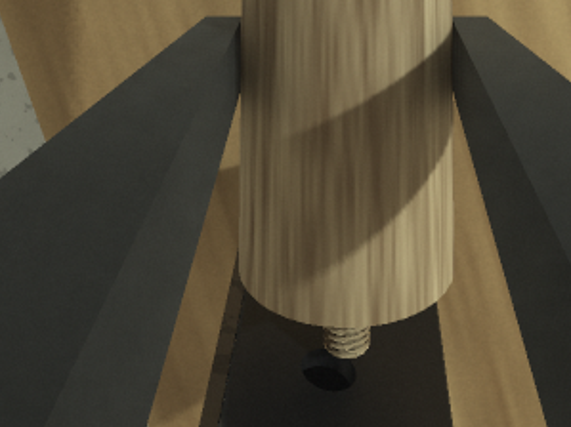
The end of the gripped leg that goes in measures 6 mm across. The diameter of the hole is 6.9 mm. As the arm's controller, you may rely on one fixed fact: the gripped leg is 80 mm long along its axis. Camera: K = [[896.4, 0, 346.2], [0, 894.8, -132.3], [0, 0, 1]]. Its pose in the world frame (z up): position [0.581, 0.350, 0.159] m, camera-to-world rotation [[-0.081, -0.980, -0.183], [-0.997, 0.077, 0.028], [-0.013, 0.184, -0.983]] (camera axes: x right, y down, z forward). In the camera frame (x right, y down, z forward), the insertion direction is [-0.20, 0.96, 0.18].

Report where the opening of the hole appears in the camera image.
[328, 369]
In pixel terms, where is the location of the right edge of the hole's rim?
[355, 377]
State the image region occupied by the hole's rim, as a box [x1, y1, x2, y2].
[301, 348, 355, 391]
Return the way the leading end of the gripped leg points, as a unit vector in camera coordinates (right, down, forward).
[0.00, 0.99, 0.12]
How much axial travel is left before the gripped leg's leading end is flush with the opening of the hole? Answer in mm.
2 mm
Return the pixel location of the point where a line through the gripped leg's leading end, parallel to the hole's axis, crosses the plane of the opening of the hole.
[343, 359]
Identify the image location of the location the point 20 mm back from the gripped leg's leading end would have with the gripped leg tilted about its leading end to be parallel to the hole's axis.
[380, 201]
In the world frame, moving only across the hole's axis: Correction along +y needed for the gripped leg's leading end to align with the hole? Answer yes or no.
Yes
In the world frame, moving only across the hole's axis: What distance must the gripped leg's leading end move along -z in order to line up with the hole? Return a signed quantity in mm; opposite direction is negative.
-2
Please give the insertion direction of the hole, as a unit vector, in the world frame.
[-0.96, 0.28, 0.00]
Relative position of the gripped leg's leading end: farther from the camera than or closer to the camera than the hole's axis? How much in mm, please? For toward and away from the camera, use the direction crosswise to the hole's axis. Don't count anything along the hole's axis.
2 mm farther
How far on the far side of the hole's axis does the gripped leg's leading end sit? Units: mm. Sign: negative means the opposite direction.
2
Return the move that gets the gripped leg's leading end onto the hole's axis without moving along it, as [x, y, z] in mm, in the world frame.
[0.5, 1.7, 2.1]
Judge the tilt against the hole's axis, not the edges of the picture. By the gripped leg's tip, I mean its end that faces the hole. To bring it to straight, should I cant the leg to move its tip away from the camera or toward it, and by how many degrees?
Tip away from the camera, 1.9°
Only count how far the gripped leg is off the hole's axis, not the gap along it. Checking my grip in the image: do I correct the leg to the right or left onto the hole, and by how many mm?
Left, 1 mm
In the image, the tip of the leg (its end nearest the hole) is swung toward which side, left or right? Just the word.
right
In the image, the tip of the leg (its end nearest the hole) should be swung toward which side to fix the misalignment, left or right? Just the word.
left
